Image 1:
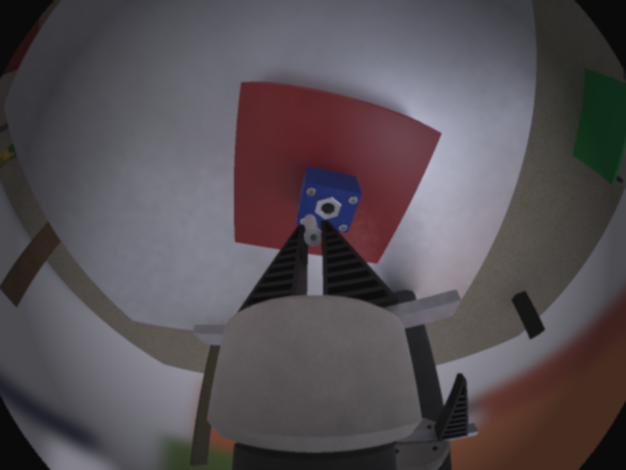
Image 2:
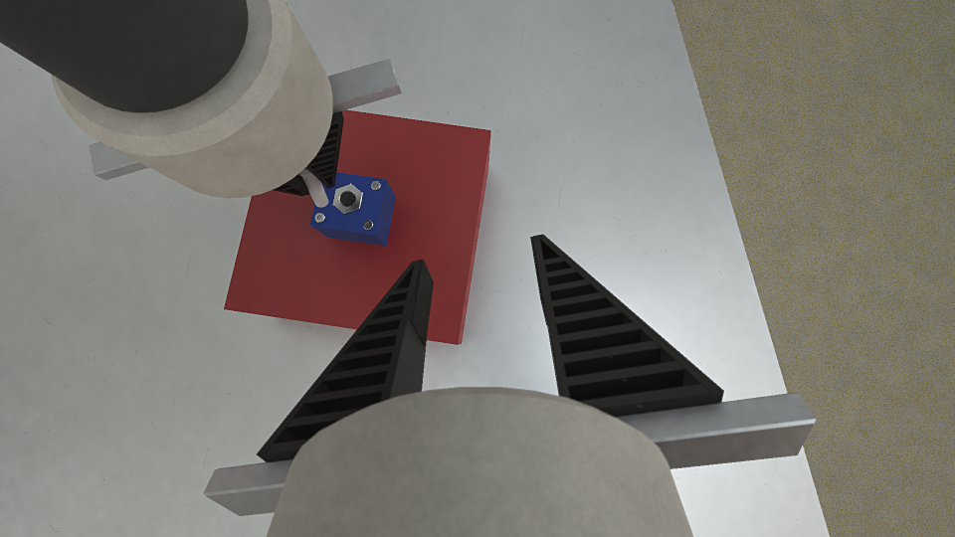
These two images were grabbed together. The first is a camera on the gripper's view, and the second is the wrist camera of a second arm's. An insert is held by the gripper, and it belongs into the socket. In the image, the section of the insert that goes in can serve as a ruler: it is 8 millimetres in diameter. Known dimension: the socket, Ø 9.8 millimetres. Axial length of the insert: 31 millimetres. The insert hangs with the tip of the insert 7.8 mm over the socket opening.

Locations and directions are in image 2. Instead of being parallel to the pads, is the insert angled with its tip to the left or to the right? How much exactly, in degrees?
9° left
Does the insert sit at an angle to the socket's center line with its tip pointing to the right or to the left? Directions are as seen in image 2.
left
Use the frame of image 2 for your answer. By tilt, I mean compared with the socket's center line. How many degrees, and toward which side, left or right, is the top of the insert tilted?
4 degrees, right
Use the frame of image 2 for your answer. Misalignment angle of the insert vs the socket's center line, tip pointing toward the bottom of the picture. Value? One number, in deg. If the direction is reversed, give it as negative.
17
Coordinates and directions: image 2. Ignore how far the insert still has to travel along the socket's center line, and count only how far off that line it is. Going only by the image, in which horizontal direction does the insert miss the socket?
Leftward
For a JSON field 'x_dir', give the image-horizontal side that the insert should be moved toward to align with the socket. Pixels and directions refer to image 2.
right
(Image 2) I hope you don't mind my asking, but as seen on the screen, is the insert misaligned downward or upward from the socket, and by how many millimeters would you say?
Downward, 4.9 mm
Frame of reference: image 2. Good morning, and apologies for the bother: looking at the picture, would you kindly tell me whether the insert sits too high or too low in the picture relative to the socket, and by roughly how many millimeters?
Too low, by 4.9 mm
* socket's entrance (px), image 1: [328, 208]
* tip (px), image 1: [309, 219]
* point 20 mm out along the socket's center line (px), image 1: [329, 225]
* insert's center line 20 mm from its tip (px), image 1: [312, 230]
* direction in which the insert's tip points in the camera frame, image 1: [-0.09, -0.39, 0.91]
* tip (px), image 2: [321, 201]
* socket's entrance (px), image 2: [347, 198]
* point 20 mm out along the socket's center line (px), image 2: [336, 186]
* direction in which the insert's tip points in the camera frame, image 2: [-0.08, 0.44, 0.89]
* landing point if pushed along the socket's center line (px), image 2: [326, 206]
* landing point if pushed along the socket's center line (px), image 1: [310, 213]
